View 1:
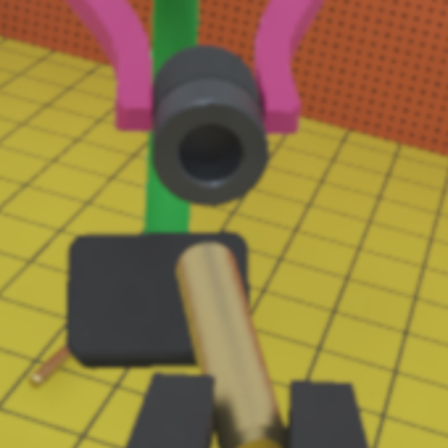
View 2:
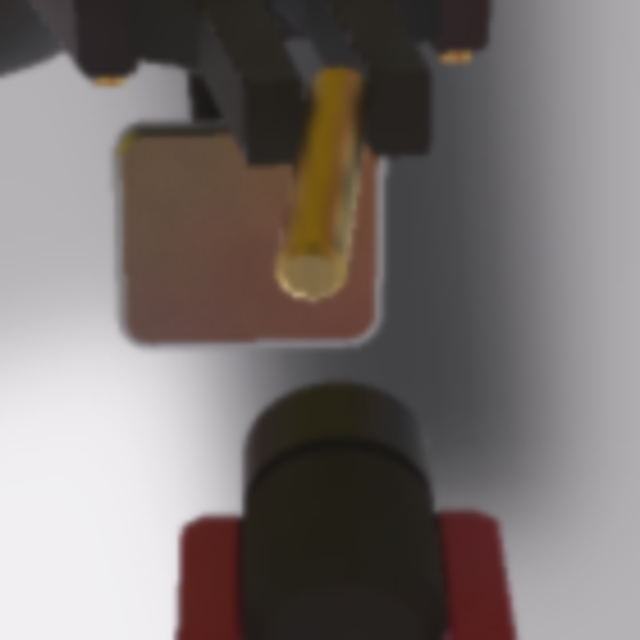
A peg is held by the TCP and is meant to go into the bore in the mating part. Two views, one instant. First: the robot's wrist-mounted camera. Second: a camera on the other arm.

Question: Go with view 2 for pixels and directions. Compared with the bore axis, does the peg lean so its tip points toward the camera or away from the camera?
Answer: away

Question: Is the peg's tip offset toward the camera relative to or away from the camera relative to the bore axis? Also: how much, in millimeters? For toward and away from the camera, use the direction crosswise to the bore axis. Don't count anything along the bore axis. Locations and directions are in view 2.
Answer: toward, 3 mm

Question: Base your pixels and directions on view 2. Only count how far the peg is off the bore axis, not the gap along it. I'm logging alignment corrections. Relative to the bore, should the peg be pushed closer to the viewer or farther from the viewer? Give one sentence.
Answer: It should be pushed farther from the viewer.

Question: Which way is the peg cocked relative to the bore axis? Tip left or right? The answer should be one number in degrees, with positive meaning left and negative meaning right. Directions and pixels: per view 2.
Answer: +7
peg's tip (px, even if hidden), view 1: (204, 263)
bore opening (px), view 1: (210, 155)
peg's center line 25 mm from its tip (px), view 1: (243, 405)
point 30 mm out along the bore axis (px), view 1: (222, 266)
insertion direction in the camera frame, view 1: [-0.08, -0.42, 0.90]
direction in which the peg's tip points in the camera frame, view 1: [-0.20, -0.50, 0.84]
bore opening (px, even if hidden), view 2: (334, 453)
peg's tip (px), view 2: (310, 276)
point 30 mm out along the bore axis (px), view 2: (324, 268)
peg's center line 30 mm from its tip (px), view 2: (337, 103)
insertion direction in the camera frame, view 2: [-0.03, 0.68, -0.73]
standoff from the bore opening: 24 mm
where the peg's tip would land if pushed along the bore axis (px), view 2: (316, 425)
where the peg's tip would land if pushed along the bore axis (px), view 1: (198, 176)
